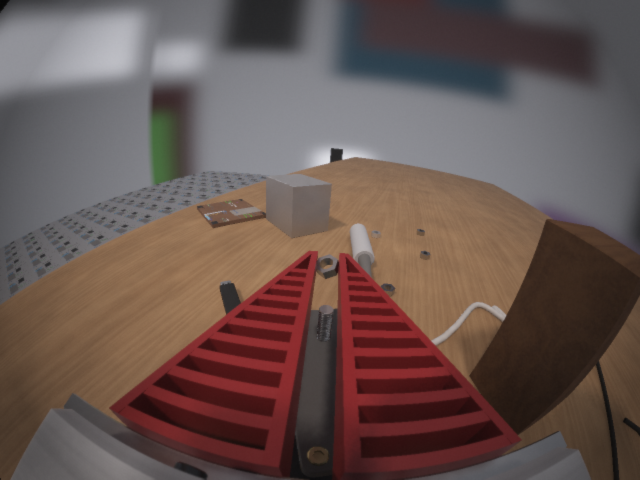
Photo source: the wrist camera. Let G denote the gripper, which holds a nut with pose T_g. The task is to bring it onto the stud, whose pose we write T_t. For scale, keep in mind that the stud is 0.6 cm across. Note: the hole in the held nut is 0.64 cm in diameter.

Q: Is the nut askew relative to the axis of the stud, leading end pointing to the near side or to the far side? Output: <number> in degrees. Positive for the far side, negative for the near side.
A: 22
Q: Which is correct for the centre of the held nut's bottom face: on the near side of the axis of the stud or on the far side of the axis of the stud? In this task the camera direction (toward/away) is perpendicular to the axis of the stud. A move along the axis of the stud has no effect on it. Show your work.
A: Leading end at [328, 270], stud at [326, 309]
Gap along the axis ≈ 3.4 mm
Pushed straight on, it lands at [328, 276]
Its miss has a component of 32.8 px to the far side
Scale that way ≈ 1.33 px/mm
Offset = 32.8 / 1.33 = 24.7 mm
So: Far side
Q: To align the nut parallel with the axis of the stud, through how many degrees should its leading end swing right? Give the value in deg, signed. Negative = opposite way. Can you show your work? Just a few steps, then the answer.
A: Leading end at [328, 270]
10 mm back along its center line: [323, 256]
If it were straight, that would be at [330, 251]
The difference has a component of 6.4 px left
At about 2.24 px/mm, that's 6.4 / 2.24 = 2.9 mm
Its tail end leans asin(2.9 / 10) = 17° that way, so its leading end points right
So: -17
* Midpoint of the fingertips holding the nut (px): [328, 258]
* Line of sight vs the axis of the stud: 50°
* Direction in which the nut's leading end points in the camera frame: [0.24, 0.68, 0.69]
